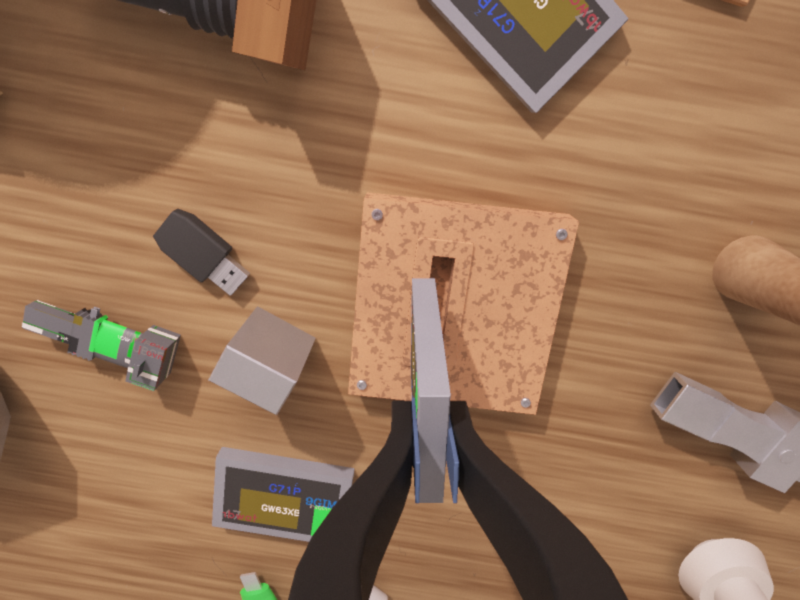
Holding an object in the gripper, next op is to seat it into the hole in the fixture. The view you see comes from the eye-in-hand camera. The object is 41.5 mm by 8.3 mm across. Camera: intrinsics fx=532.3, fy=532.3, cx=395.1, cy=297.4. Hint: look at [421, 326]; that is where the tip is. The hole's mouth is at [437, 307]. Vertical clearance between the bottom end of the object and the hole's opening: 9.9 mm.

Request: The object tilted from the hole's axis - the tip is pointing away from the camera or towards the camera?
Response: towards

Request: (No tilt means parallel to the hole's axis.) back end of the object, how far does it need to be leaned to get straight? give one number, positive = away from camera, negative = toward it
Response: -10°

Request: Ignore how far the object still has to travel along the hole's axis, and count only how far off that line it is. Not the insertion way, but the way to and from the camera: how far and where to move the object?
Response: 3 mm closer to the camera

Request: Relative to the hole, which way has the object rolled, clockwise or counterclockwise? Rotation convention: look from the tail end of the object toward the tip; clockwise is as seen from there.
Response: counterclockwise

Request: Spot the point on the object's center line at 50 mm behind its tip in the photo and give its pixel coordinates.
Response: [429, 416]

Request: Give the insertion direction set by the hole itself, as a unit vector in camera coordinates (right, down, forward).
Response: [0.04, -0.34, 0.94]

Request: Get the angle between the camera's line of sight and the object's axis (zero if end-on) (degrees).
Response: 33°

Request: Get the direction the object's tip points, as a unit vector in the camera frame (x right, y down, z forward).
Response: [0.00, -0.50, 0.87]

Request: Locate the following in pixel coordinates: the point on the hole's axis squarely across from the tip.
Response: [437, 316]

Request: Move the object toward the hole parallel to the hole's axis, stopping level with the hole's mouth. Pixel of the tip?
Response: [421, 316]
